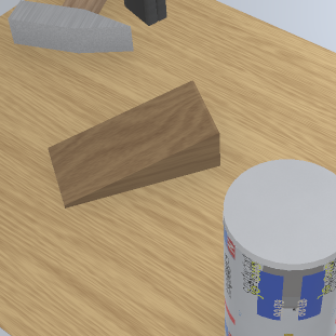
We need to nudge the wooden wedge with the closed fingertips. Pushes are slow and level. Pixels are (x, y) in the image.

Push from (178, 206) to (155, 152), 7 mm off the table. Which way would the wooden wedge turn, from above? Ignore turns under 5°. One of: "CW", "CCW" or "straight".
straight
